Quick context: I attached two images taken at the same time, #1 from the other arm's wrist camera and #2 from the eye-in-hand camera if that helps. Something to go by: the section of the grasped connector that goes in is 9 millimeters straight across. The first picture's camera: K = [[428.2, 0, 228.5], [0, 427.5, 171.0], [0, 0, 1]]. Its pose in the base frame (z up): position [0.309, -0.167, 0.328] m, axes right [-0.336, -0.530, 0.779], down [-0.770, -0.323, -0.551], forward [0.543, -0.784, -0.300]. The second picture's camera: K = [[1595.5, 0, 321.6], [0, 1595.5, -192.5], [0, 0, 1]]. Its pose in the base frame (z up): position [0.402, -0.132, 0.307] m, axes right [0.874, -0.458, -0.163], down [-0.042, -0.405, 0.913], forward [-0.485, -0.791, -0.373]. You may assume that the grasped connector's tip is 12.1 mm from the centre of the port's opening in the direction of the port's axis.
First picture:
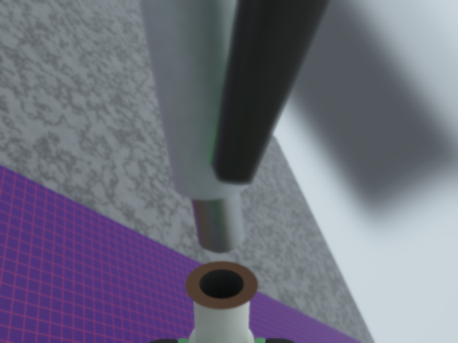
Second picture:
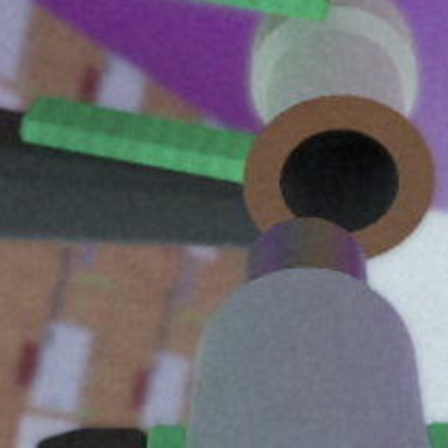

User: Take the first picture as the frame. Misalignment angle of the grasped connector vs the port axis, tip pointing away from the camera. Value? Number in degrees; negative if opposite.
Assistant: 1.3

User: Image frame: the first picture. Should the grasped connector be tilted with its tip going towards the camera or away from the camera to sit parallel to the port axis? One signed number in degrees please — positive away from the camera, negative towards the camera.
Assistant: -1.3

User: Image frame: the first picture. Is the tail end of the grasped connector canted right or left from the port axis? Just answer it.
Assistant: left

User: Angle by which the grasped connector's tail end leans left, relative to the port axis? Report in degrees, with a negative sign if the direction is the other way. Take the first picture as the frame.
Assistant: 6.7

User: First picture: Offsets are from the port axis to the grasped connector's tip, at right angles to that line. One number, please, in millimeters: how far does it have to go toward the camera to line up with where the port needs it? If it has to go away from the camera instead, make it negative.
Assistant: -2.8 mm

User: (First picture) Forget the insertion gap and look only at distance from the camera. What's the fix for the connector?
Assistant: Move it away from the camera.
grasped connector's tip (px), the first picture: (222, 243)
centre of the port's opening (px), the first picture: (221, 283)
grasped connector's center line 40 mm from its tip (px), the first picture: (191, 29)
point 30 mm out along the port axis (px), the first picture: (221, 152)
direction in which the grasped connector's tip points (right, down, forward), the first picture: [0.11, 0.89, 0.44]
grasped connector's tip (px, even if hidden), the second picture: (305, 267)
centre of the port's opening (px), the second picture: (339, 181)
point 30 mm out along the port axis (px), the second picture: (352, 439)
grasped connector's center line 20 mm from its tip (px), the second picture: (306, 425)
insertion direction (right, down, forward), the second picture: [-0.02, -0.31, 0.95]
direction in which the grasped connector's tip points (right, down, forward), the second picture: [-0.01, -0.19, 0.98]
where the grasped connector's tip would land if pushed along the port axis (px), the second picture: (304, 178)
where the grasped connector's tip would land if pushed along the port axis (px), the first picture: (222, 292)
